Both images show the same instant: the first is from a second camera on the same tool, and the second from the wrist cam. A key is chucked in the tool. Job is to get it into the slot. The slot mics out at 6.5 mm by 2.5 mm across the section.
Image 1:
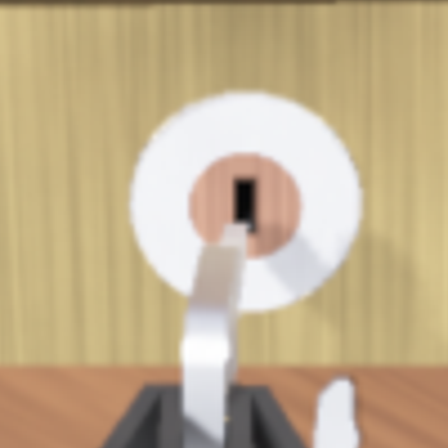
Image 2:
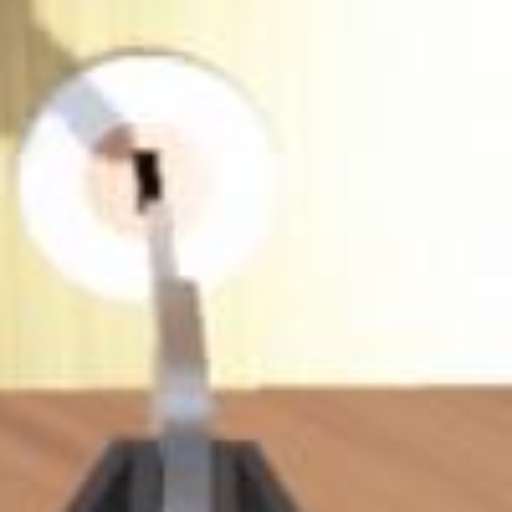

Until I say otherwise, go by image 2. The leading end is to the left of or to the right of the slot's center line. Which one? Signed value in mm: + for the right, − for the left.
1

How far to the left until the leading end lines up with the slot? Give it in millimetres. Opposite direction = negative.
1
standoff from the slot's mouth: 8 mm
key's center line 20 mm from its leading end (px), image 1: [225, 305]
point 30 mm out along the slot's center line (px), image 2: [146, 320]

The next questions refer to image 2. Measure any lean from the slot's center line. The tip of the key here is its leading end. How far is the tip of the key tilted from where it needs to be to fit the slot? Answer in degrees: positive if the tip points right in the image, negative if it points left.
-2°

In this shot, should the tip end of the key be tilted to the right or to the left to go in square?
It should be tilted to the right.
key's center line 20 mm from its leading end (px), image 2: [167, 325]
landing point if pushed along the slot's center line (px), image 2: [157, 185]
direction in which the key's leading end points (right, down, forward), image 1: [0.10, -0.23, 0.97]

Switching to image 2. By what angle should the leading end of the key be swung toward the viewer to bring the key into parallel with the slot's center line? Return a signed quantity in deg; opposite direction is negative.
-2

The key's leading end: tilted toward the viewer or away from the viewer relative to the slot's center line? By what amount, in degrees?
toward, 2°
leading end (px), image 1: [236, 232]
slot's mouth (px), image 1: [245, 206]
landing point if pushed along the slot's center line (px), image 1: [237, 203]
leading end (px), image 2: [157, 220]
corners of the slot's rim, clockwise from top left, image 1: [232, 177], [257, 176], [258, 235], [233, 235]
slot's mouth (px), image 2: [148, 182]
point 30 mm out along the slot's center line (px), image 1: [243, 324]

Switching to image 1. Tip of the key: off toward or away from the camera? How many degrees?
Away, 2°

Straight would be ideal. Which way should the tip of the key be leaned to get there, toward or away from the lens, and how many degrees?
Toward the lens, 2°

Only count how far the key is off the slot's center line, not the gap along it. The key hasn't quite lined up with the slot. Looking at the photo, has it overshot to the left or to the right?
It has overshot to the left.
